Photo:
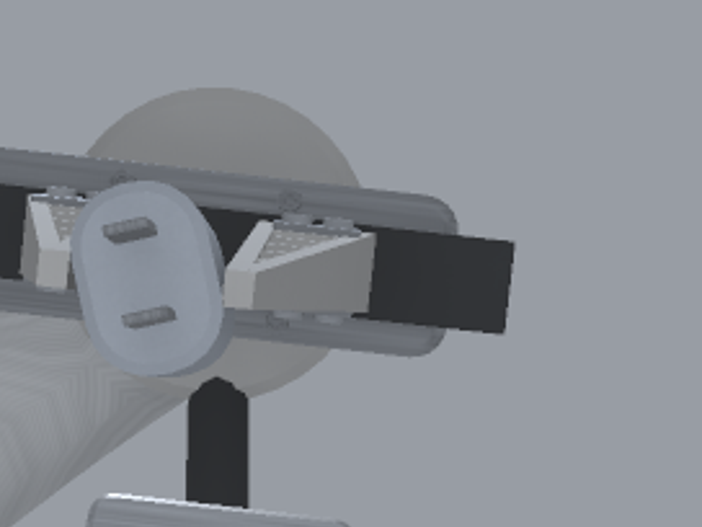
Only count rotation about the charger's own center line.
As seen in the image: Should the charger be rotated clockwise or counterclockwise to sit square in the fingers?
clockwise
